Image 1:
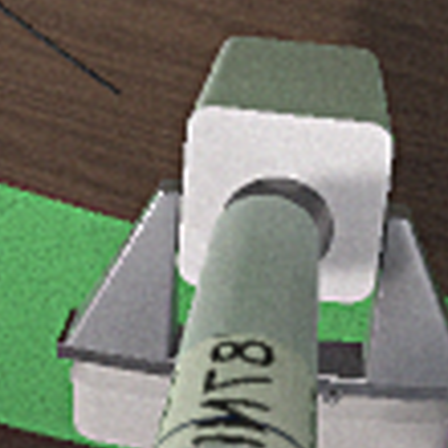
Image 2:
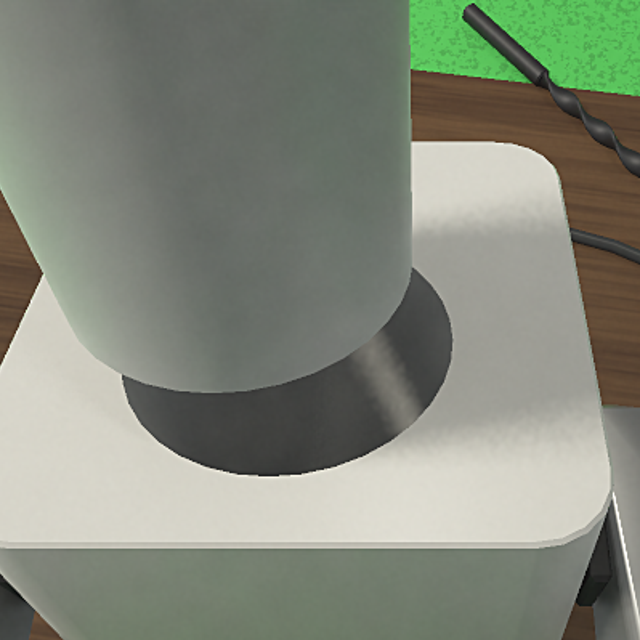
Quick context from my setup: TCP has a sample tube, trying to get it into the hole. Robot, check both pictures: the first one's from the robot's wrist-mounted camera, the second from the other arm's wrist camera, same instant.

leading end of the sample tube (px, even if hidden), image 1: (265, 241)
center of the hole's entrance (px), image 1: (277, 228)
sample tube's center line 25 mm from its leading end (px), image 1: (257, 294)
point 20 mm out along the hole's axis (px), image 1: (272, 267)
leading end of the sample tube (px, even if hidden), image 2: (243, 272)
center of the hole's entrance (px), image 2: (289, 339)
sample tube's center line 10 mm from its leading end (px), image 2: (213, 146)
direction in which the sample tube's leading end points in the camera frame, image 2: [0.00, 0.63, 0.78]
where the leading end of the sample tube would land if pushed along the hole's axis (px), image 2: (261, 342)
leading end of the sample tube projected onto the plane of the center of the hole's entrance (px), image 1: (267, 228)
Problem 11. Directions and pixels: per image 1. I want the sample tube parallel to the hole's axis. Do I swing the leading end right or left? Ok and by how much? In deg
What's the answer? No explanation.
0°
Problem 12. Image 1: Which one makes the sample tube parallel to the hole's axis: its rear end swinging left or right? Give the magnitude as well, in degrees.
0°
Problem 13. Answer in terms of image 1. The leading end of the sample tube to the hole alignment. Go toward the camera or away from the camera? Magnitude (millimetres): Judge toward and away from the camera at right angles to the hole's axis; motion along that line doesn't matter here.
0.4 mm toward
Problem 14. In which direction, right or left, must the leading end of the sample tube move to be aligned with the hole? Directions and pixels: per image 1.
right
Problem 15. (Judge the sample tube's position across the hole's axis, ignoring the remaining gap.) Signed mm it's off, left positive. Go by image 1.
2.2 mm
